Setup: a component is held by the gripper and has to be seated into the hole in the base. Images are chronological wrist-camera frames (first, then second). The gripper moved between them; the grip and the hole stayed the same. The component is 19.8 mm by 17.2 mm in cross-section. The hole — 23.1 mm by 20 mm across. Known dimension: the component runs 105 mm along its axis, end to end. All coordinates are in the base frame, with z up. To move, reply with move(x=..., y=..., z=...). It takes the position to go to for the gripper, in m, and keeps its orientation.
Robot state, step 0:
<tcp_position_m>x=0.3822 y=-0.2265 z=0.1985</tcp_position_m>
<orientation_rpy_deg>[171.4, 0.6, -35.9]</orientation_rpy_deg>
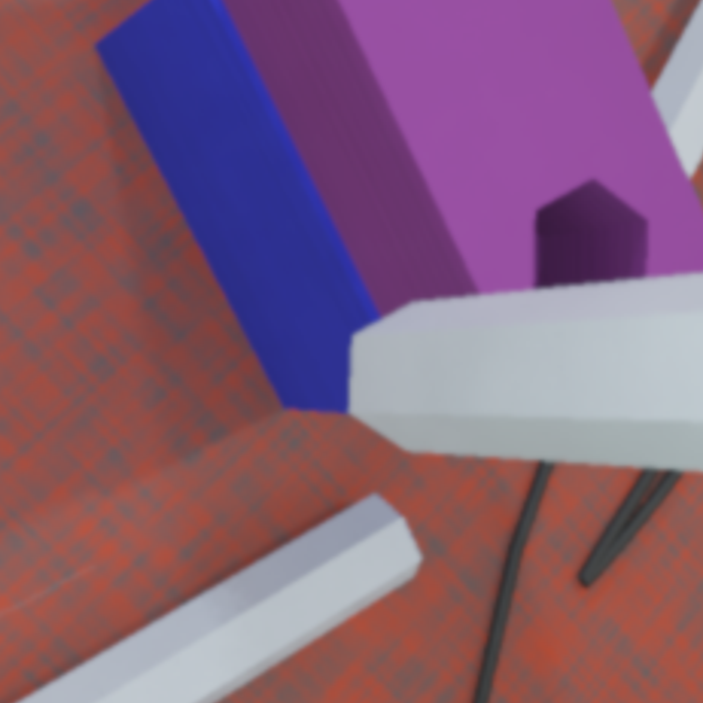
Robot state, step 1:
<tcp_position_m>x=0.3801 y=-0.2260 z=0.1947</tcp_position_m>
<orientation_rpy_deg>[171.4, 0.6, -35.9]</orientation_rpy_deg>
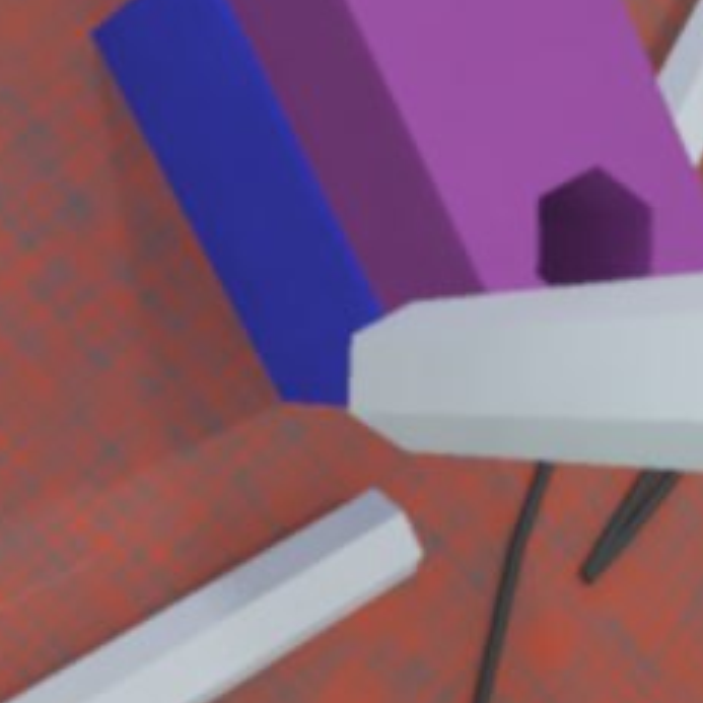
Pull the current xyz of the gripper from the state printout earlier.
x=0.3801 y=-0.2260 z=0.1947
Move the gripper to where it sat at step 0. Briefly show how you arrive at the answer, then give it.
Now at x=0.3801 y=-0.2260 z=0.1947
Move by x=0.0021 y=-0.0005 z=0.0038
x: 0.3801 + 0.0021 = 0.3822
y: -0.2260 - 0.0005 = -0.2265
z: 0.1947 + 0.0038 = 0.1985
Answer: move(x=0.3822, y=-0.2265, z=0.1985)
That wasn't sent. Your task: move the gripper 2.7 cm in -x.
move(x=0.3531, y=-0.2260, z=0.1947)
